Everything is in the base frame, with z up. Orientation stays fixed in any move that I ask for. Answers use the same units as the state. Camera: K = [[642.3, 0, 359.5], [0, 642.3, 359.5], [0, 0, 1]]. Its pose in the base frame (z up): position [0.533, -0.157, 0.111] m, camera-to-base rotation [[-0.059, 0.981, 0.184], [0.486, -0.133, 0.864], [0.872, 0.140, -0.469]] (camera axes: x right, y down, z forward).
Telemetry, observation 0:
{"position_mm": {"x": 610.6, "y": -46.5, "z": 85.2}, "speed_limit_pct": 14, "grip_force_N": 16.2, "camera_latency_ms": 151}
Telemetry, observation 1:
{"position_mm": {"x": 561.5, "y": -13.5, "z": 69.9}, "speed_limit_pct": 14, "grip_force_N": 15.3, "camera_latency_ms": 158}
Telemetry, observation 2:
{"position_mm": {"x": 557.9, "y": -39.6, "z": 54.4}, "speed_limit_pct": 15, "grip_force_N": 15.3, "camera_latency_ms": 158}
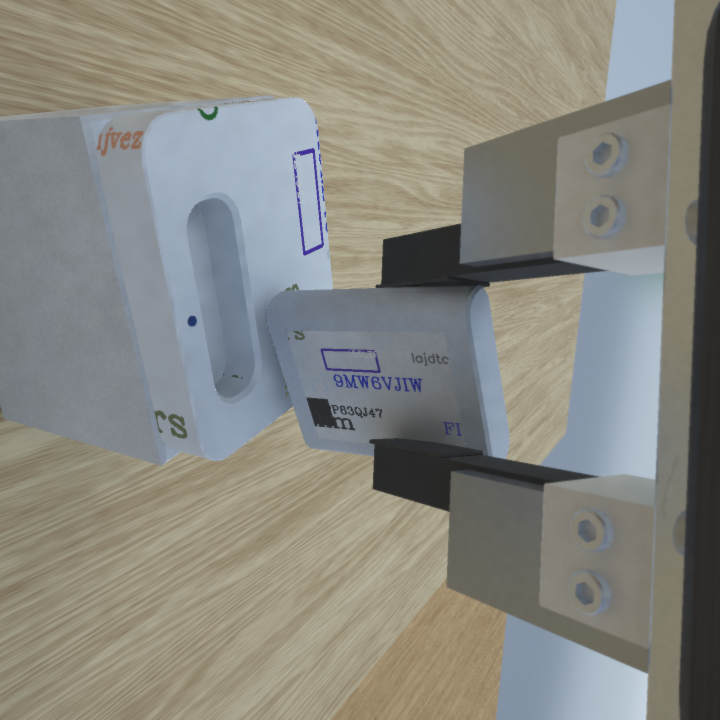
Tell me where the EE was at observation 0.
{"x": 610.6, "y": -46.5, "z": 85.2}

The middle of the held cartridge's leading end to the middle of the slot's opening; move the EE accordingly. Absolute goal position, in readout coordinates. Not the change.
{"x": 541.1, "y": -61.2, "z": 51.6}
